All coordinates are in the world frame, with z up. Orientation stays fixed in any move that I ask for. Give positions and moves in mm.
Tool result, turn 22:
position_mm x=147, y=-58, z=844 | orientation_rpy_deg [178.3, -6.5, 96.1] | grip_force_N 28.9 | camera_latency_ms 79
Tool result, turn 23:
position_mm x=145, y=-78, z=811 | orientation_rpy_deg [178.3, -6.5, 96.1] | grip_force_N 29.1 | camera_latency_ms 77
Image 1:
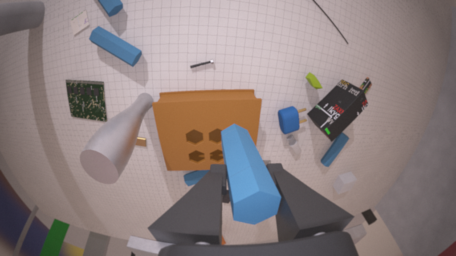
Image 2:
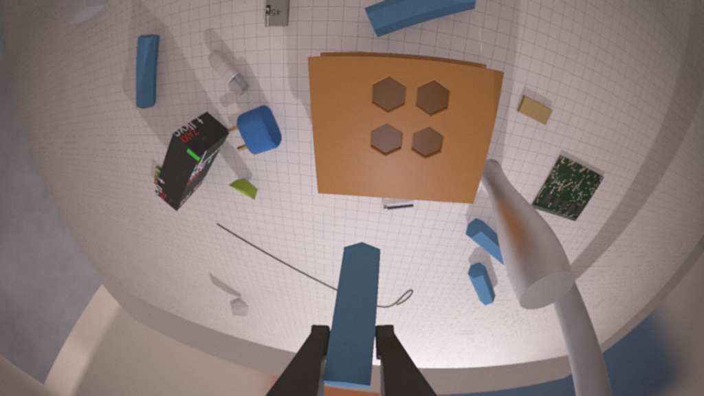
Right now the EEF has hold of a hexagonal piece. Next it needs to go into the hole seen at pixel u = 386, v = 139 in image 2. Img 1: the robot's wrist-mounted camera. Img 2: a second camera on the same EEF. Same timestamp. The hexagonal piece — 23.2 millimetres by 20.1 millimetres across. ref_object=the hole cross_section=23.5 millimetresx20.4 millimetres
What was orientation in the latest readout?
[178.3, -6.5, 96.1]
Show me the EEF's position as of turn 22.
x=147, y=-58, z=844
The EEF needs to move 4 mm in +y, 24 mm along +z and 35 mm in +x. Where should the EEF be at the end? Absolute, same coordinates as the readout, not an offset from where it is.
x=180, y=-74, z=835
